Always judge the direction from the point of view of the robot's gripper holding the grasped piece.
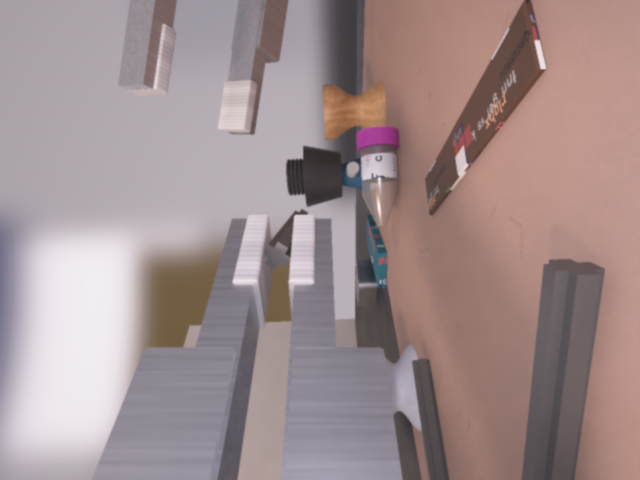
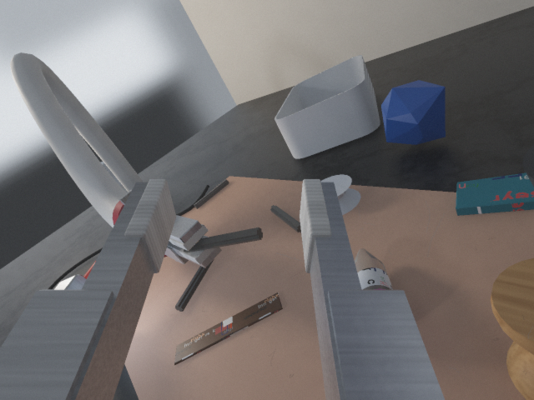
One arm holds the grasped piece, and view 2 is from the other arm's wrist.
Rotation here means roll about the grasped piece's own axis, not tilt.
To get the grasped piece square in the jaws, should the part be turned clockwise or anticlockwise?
Anticlockwise
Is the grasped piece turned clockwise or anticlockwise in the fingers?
Clockwise
